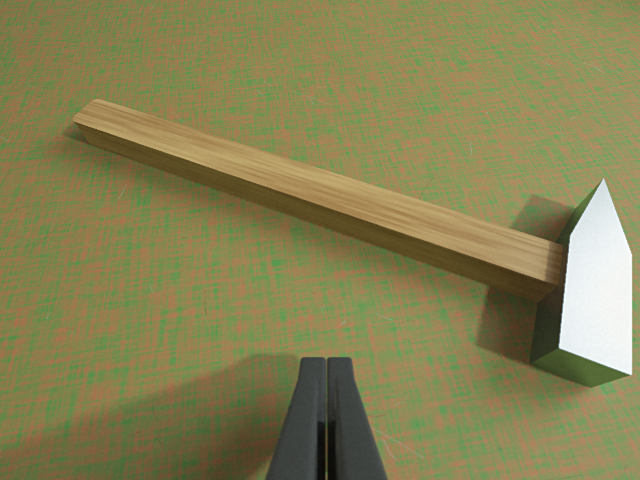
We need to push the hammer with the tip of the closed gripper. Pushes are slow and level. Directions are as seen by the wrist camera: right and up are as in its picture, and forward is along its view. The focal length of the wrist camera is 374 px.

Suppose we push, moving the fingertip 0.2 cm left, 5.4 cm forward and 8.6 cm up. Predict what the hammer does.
It slides, and turns clockwise by about 20° (seen from above).
